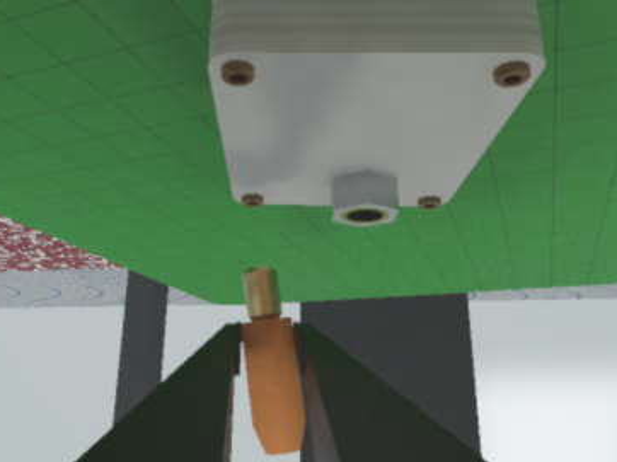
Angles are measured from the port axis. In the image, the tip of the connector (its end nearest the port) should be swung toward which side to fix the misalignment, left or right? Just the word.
right

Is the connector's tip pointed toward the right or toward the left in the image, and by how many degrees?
Toward the left, 8.3°

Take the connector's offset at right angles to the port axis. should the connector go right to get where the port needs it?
yes

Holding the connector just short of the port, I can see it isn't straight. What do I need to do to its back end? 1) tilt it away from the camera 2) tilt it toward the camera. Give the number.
2

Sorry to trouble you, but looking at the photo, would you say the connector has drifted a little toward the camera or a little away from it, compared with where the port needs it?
away

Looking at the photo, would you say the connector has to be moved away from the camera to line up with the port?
No

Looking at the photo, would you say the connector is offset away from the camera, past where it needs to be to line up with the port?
Yes
